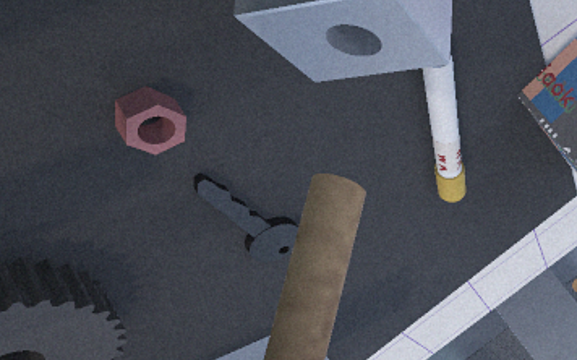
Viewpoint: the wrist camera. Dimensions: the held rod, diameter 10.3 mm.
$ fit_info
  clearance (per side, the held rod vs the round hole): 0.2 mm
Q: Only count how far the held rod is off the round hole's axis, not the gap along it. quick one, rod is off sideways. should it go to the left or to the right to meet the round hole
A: to the right
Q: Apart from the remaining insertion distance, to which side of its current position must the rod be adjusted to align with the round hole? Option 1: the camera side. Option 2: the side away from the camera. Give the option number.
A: 1
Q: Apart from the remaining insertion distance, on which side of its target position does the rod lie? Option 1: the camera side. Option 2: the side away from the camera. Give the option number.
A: 2
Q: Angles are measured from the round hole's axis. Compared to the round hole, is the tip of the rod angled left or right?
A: Right.
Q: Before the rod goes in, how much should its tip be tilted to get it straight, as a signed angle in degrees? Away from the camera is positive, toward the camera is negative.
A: -2.3°
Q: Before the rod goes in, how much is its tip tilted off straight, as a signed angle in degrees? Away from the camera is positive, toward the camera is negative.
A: +2.3°
